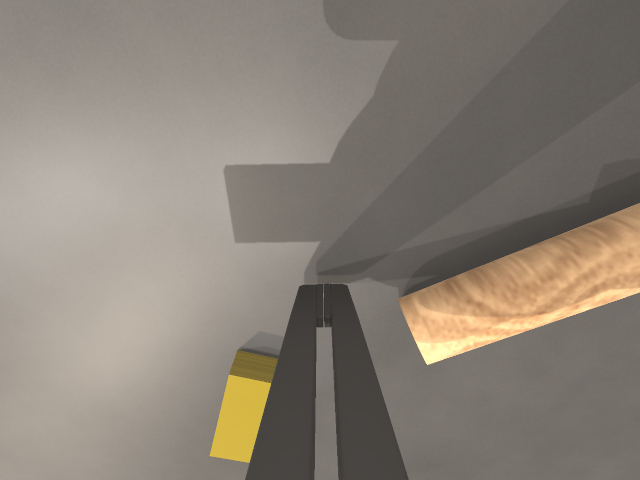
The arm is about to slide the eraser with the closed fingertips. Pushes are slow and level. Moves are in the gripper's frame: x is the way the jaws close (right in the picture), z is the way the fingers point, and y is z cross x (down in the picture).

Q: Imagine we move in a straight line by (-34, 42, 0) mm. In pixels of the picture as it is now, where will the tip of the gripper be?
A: (241, 374)

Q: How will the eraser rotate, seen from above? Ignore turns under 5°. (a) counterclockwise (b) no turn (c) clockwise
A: a

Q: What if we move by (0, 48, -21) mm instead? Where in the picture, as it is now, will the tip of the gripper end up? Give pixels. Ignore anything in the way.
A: (325, 434)

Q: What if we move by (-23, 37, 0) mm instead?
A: (267, 365)
